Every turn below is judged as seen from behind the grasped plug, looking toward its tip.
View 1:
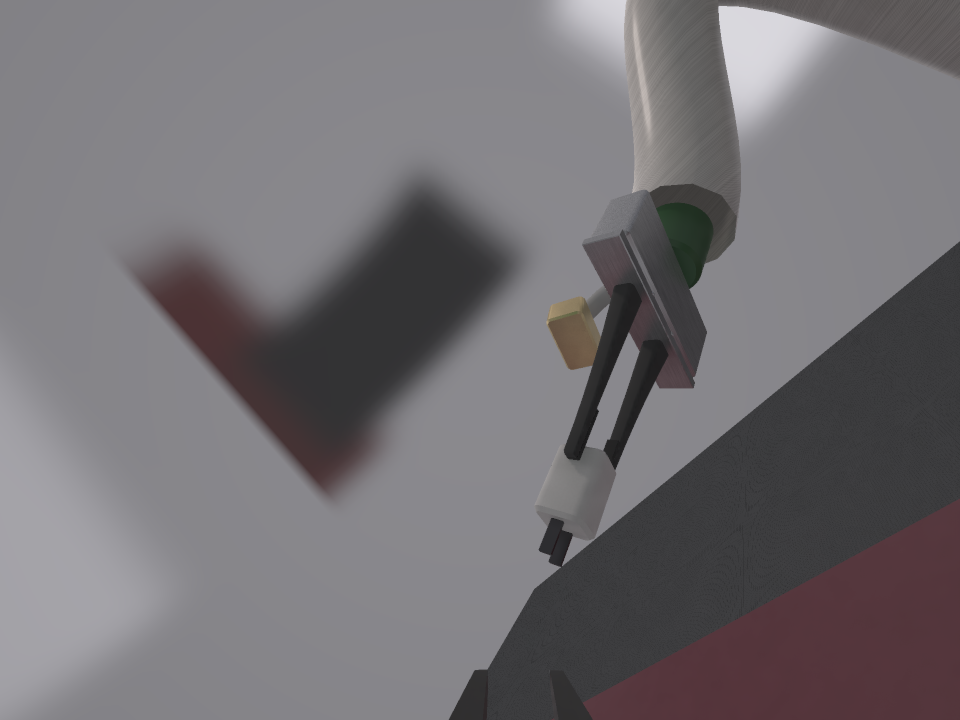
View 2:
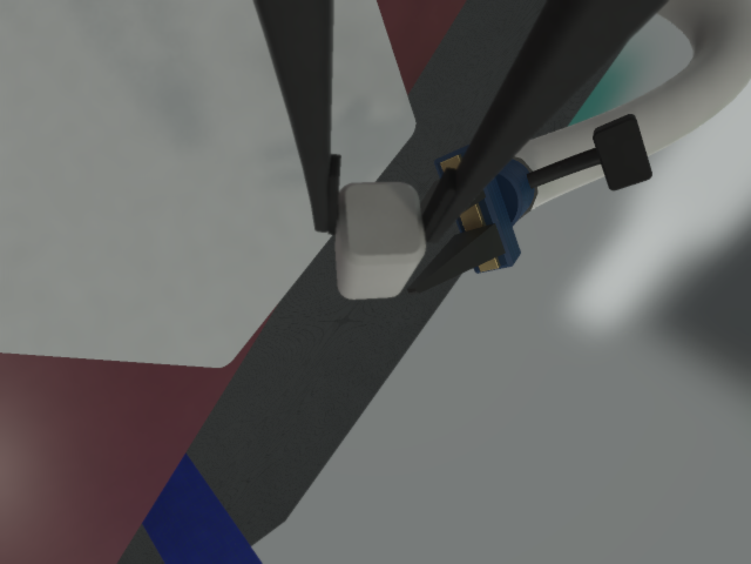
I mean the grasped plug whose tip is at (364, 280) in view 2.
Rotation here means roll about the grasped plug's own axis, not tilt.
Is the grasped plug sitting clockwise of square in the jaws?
No
